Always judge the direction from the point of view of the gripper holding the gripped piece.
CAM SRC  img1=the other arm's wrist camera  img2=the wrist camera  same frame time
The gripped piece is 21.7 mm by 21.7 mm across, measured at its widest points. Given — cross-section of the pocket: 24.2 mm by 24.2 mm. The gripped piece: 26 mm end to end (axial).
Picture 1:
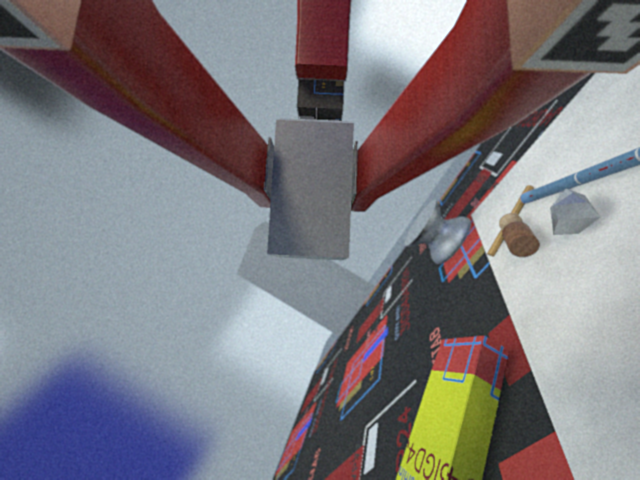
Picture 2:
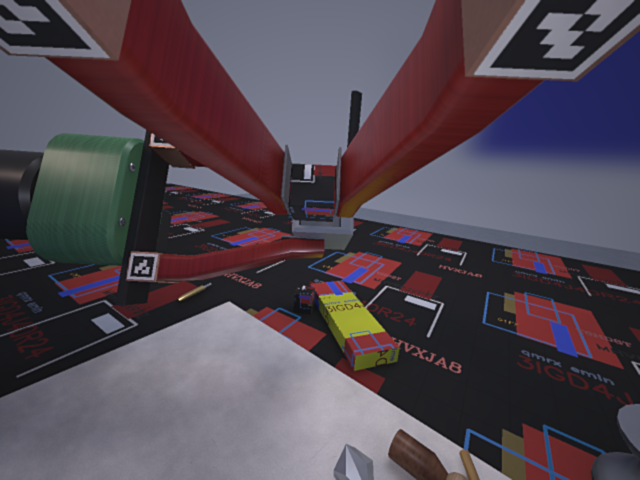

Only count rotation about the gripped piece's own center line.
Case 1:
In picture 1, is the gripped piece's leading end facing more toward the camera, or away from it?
Toward
